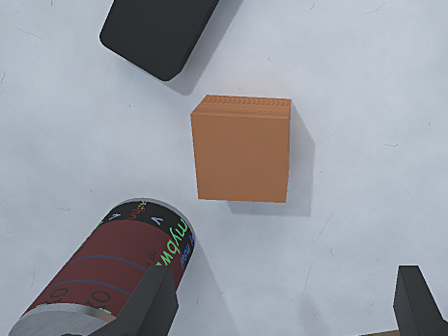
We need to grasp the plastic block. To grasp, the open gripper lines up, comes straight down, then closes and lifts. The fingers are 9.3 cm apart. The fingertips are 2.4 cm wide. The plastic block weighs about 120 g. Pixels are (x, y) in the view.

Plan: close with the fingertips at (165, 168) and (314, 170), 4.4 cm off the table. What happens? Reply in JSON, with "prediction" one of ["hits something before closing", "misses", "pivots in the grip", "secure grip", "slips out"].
{"prediction": "misses"}
